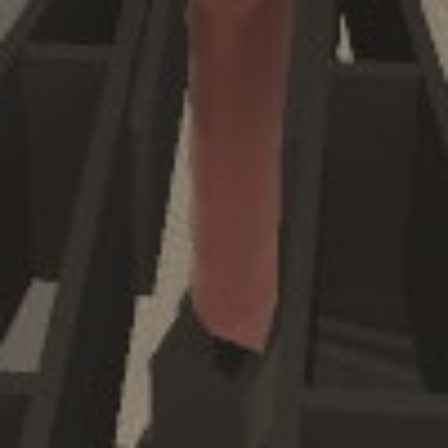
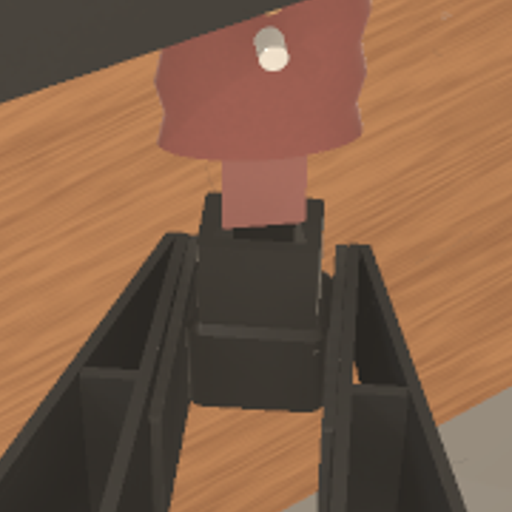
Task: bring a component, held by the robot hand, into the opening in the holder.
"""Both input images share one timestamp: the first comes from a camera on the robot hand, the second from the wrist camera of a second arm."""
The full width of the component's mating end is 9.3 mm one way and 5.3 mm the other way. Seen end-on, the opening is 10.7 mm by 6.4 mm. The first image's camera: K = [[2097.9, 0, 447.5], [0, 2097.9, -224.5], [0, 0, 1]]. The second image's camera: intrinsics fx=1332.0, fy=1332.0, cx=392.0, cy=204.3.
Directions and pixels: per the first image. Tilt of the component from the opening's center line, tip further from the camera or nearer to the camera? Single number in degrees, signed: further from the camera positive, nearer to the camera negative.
0

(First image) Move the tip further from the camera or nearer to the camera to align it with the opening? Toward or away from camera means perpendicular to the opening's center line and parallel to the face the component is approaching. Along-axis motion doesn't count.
Further

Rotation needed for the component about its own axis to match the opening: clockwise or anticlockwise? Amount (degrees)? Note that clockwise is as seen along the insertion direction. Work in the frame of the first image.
13° clockwise

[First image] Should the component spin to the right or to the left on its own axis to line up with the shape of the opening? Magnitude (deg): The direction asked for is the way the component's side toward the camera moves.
13° left

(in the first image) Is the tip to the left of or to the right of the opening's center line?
Right

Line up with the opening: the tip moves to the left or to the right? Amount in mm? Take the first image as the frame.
1.6 mm left
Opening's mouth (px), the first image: (228, 327)
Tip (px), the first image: (245, 311)
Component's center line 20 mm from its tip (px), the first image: (247, 159)
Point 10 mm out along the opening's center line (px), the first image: (228, 254)
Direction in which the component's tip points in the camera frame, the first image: [-0.07, 0.81, 0.58]
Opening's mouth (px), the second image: (262, 221)
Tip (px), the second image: (260, 211)
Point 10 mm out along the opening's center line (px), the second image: (262, 153)
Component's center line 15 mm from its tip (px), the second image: (262, 102)
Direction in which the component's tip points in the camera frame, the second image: [-0.07, 0.77, 0.63]
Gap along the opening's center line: 3.1 mm
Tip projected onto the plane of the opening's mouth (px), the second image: (260, 231)
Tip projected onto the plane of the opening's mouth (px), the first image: (244, 333)
